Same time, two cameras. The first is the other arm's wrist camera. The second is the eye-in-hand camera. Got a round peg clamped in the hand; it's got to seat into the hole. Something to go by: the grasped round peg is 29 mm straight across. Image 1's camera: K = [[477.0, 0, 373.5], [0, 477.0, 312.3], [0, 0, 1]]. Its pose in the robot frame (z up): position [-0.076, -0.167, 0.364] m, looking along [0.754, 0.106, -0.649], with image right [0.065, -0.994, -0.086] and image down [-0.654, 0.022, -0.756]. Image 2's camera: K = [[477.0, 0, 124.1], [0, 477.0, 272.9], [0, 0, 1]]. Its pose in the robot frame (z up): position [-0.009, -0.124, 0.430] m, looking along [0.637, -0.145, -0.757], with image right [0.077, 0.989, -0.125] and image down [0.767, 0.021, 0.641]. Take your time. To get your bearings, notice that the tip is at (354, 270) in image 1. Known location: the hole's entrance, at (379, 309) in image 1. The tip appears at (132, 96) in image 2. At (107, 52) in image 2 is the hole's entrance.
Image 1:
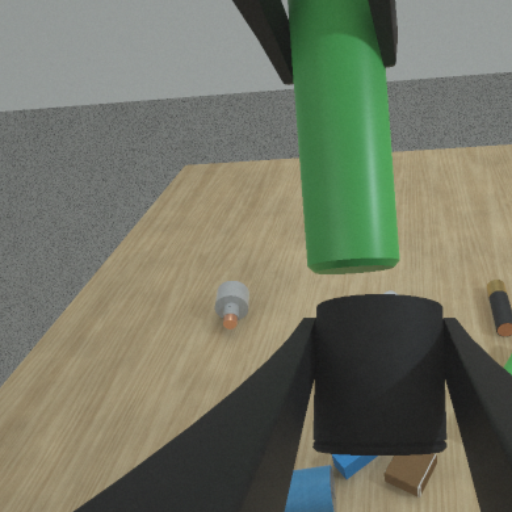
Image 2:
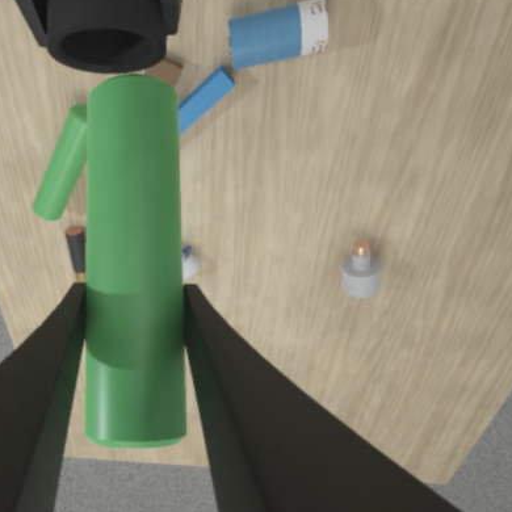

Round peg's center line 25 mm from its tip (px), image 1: (348, 190)
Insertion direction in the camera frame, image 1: [0.00, 0.98, -0.21]
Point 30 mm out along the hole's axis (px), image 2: (105, 147)
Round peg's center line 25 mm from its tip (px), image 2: (133, 170)
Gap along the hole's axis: 13.3 mm
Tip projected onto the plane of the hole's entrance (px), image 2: (133, 54)
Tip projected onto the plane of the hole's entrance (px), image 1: (354, 311)
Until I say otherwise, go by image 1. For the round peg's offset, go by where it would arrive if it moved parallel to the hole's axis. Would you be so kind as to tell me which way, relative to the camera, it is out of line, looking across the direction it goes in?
Away from the camera
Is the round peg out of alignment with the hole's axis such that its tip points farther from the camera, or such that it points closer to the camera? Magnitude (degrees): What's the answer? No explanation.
12° farther
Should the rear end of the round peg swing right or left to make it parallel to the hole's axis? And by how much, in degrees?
4° right
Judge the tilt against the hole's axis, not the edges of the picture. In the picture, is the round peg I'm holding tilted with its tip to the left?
No
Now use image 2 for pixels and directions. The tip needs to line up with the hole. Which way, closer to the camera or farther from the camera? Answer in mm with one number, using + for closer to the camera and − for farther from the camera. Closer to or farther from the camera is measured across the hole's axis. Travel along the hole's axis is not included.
+1.3
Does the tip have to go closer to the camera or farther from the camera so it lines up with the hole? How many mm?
1.3 mm closer
